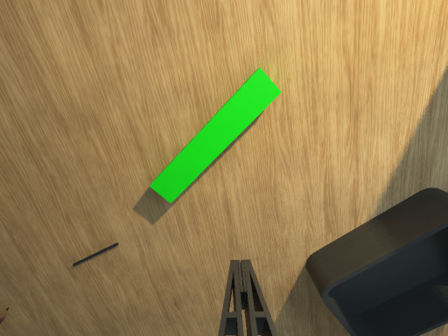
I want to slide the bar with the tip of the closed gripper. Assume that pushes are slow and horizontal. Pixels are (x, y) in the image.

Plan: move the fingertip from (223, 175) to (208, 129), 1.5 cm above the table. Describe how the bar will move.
It slides along with almost no turn.

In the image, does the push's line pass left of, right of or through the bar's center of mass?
Through it

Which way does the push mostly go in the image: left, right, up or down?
up
